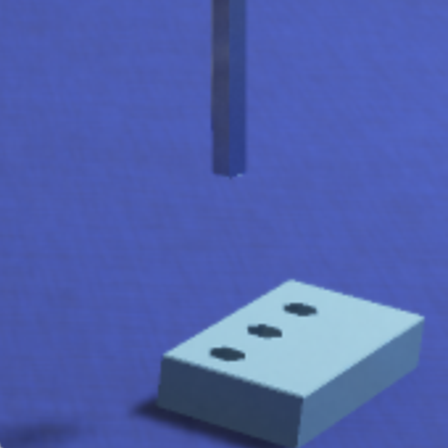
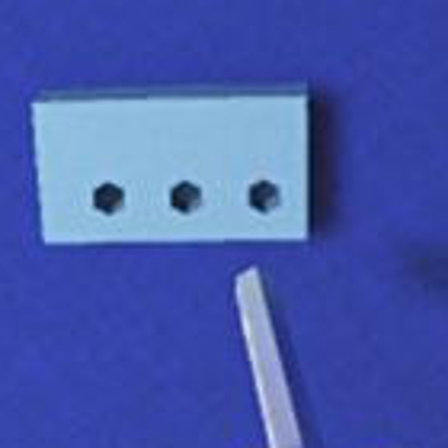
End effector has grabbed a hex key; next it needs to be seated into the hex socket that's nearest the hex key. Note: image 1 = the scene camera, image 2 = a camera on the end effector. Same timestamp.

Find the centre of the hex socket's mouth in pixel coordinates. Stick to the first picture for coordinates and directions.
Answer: x=227, y=354

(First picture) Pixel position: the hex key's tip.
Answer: x=229, y=170

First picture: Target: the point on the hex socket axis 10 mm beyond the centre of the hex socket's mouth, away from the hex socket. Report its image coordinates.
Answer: x=233, y=303

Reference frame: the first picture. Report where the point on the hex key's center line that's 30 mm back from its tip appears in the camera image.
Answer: x=228, y=14

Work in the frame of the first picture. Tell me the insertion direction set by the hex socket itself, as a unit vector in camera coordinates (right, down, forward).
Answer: [-0.03, 0.93, 0.36]

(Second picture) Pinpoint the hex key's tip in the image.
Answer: x=255, y=285

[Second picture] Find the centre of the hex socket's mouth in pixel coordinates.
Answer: x=264, y=196

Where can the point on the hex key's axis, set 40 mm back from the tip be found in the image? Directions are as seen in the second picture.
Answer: x=286, y=406

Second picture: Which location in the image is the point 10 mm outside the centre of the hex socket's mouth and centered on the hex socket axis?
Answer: x=261, y=214

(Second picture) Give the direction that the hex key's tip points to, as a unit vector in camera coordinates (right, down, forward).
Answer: [-0.16, -0.52, 0.84]

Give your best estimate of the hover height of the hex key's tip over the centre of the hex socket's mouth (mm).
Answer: 34.6 mm

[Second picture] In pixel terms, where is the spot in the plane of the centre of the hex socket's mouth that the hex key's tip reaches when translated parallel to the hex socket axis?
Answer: x=264, y=215

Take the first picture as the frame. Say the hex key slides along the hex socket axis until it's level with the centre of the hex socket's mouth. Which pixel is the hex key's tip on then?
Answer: x=208, y=348

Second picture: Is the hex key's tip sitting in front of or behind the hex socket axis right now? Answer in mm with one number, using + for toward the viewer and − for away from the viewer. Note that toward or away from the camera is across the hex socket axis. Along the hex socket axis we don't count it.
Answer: -3.7

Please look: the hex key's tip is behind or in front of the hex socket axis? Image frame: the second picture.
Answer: Behind

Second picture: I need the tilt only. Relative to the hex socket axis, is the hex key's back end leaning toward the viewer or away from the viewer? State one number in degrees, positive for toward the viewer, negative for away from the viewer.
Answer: -1

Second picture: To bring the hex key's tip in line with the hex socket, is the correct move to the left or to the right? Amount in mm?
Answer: Left, 0.6 mm
